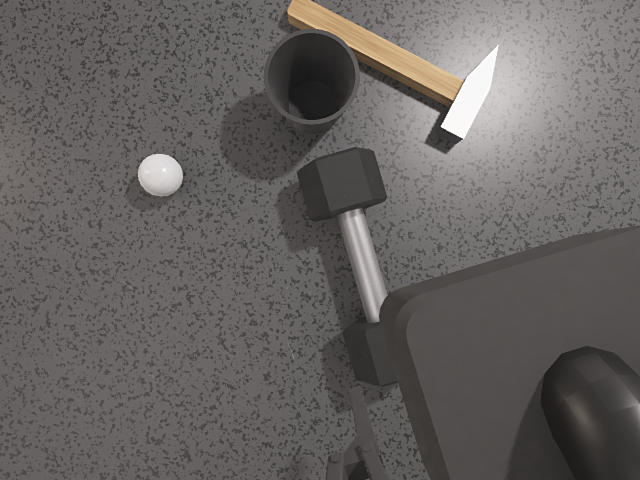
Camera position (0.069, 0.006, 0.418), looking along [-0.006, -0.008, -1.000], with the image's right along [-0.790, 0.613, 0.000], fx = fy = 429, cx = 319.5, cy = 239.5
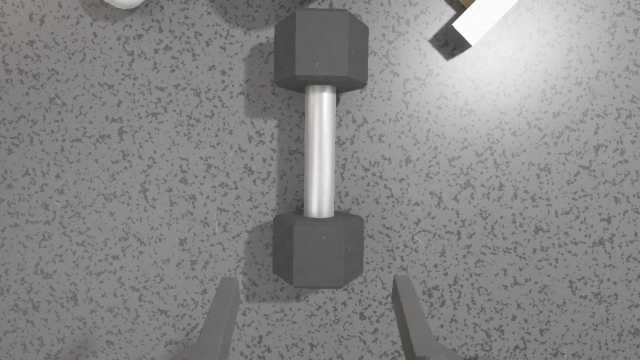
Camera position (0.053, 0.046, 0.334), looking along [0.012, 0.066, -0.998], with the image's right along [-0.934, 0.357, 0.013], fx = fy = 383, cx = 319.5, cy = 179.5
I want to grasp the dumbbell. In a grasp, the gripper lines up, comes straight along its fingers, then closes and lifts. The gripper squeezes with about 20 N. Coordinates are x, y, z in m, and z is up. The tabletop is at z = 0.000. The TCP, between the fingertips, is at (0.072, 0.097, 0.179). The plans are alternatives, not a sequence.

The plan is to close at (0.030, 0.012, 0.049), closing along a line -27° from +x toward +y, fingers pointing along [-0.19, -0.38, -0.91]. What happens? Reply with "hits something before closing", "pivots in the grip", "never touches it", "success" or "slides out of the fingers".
never touches it

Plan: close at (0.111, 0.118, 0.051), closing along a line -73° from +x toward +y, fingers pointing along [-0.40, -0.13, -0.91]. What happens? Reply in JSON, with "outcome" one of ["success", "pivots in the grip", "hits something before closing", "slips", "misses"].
{"outcome": "slips"}

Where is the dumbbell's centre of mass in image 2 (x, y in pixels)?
(319, 152)

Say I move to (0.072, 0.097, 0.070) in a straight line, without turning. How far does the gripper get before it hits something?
All the way
